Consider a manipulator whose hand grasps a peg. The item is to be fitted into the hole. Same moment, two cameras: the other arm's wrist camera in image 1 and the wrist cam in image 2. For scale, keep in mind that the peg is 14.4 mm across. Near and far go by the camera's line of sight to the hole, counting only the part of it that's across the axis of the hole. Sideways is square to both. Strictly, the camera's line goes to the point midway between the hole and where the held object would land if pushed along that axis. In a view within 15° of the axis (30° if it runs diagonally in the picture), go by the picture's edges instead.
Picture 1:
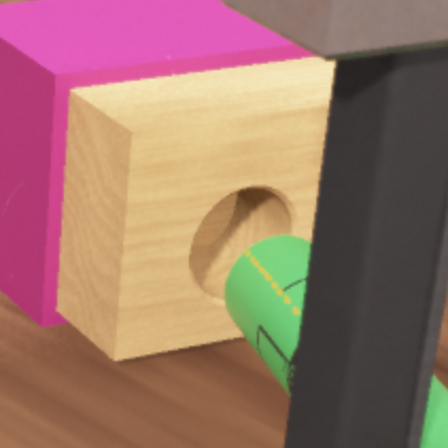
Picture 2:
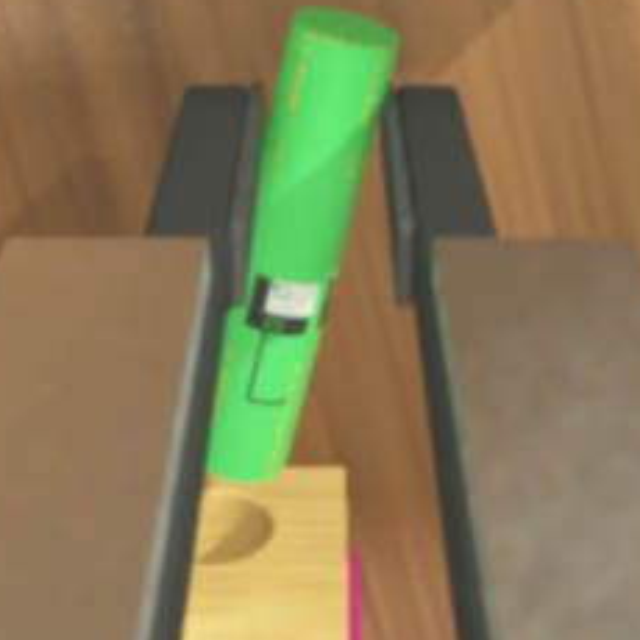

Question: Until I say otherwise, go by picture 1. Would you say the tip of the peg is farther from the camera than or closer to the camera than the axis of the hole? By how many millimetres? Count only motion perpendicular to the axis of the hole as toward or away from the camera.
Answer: 2.6 mm closer

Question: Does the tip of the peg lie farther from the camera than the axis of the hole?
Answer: no

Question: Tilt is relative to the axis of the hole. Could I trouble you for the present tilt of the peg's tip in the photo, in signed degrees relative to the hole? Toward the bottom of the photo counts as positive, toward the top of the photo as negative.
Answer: -7°

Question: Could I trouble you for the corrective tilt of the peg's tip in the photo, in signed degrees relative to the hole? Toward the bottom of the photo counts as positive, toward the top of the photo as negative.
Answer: +7°

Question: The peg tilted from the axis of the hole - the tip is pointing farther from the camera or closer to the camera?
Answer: farther

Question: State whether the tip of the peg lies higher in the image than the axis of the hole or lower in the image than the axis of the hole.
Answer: lower

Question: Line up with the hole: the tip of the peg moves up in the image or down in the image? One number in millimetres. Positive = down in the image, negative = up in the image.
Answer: -1.8
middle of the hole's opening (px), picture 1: (244, 246)
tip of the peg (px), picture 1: (276, 286)
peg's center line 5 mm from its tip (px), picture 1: (289, 302)
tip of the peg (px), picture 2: (236, 450)
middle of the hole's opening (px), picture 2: (216, 525)
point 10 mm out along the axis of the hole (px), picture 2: (215, 466)
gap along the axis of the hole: 12.8 mm
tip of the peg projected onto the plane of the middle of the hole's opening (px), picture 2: (238, 525)
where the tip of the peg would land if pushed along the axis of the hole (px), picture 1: (224, 248)

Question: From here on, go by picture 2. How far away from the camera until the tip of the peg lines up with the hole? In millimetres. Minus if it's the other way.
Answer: 0.4
